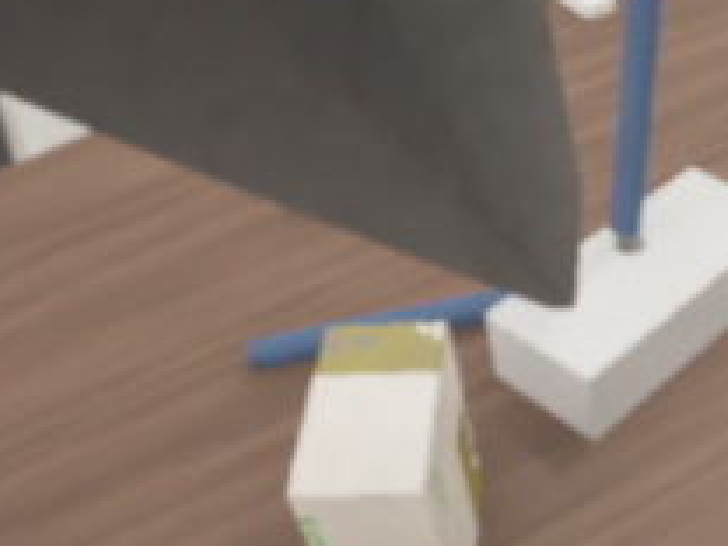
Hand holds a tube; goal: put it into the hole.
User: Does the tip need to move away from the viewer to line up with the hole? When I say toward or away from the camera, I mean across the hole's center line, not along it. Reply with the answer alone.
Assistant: no
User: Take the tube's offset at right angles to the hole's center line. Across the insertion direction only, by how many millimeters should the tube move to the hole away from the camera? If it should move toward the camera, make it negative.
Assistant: -3.0 mm
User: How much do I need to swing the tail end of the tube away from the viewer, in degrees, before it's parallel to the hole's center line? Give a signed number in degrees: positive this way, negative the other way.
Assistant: -11
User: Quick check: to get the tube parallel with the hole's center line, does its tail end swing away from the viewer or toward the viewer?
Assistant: toward
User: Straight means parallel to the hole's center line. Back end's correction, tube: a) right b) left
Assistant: b
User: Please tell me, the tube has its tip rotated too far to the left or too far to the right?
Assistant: Too far to the left.
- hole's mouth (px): (630, 243)
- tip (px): (625, 229)
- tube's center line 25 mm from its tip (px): (631, 150)
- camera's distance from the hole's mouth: 32.5 cm
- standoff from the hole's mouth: 3.1 mm
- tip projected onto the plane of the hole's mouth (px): (625, 237)
